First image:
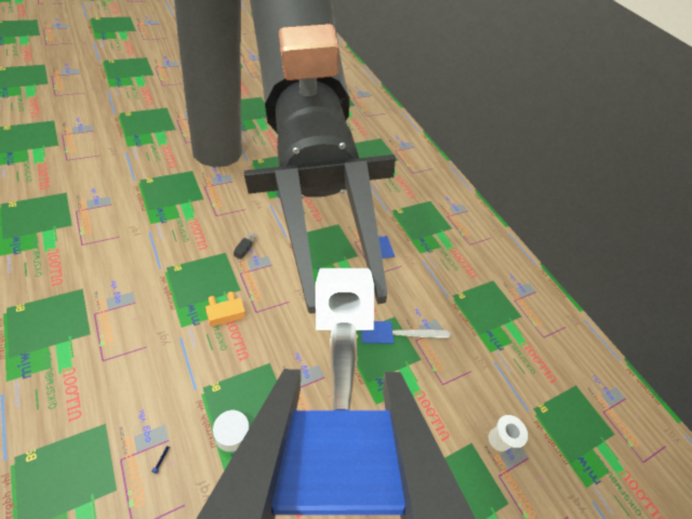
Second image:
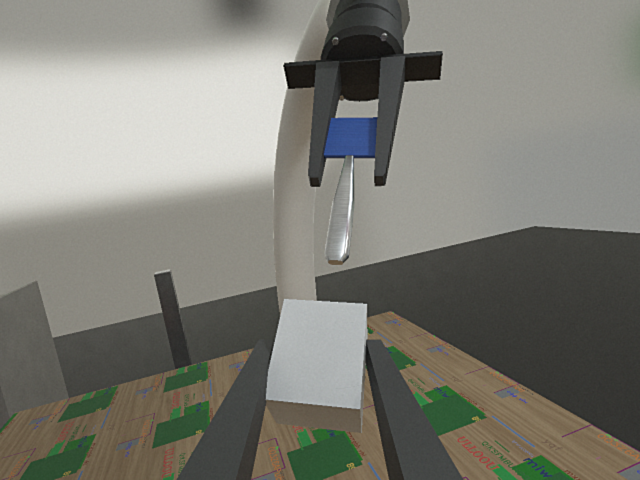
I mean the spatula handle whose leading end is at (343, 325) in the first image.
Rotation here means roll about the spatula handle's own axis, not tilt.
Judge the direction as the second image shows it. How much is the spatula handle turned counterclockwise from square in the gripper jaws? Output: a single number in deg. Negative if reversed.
-2
